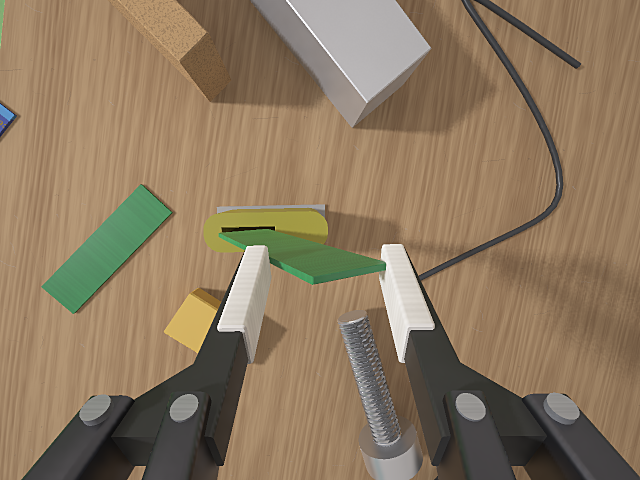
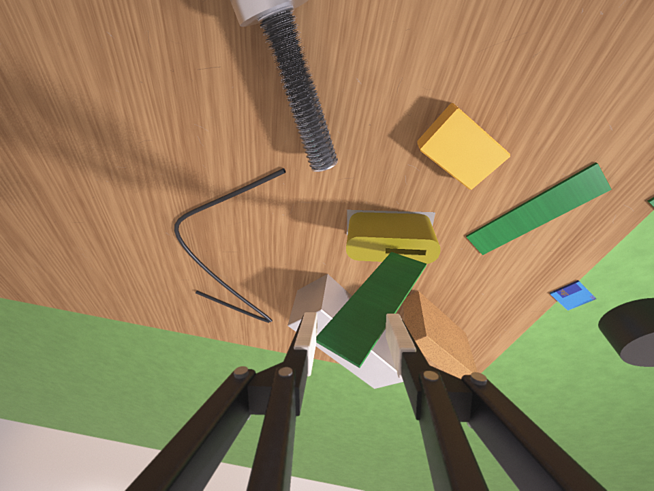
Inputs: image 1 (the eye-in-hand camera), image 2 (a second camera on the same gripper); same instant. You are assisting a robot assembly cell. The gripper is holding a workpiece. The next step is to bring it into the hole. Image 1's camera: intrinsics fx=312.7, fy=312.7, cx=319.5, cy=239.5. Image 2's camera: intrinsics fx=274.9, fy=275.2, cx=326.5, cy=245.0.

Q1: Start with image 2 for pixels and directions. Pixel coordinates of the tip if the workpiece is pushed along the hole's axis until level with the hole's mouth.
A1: (407, 252)

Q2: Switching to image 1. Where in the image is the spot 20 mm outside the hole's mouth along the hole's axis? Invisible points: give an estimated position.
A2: (242, 236)

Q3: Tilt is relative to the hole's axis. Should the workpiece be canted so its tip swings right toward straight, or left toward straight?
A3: Right

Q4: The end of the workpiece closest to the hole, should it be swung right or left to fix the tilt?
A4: It should be swung right.

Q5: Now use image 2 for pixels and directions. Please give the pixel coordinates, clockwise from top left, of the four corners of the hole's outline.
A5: (385, 248), (426, 250), (425, 255), (385, 253)

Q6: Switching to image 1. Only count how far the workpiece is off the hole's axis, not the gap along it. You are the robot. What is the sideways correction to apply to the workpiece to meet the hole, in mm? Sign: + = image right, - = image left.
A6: +1.2 mm

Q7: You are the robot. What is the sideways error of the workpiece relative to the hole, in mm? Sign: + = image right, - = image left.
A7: -1.2 mm

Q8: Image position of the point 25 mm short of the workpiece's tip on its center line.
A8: (262, 239)

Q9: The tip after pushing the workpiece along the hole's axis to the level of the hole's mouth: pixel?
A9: (246, 230)

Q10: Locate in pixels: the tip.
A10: (243, 232)

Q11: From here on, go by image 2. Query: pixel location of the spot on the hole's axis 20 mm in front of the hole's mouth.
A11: (408, 269)

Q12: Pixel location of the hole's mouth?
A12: (405, 251)

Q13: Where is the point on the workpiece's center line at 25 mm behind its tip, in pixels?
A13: (393, 277)

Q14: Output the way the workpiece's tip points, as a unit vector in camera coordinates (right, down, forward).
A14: [0.58, -0.46, 0.68]

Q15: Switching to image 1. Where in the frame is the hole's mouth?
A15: (248, 231)

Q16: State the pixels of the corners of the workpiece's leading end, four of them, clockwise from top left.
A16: (218, 232), (267, 228), (267, 232), (218, 237)

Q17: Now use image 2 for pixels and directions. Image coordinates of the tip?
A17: (408, 258)
